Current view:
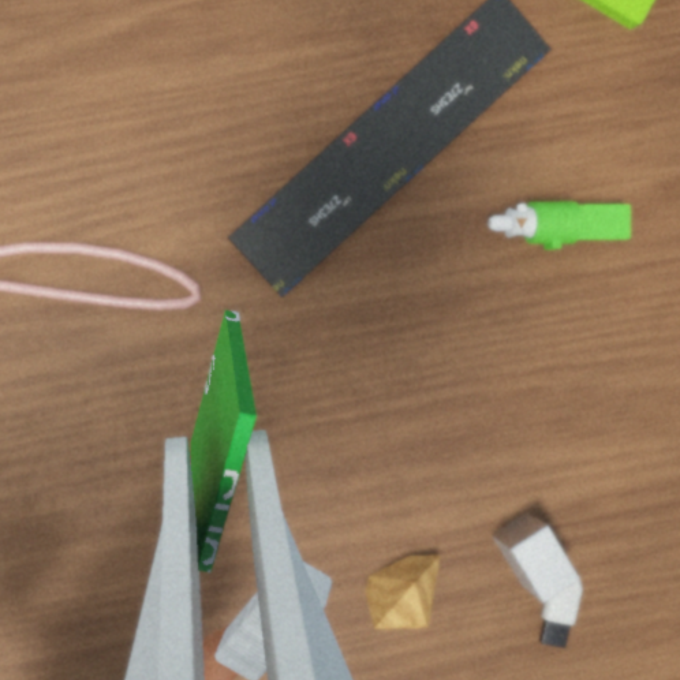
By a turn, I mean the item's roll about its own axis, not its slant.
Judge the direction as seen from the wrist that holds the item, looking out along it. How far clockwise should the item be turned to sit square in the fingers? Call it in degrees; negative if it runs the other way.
-17
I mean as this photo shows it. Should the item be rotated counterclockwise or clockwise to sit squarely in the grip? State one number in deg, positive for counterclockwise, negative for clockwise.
17
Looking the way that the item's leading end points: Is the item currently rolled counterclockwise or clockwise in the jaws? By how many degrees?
Clockwise, 17 degrees
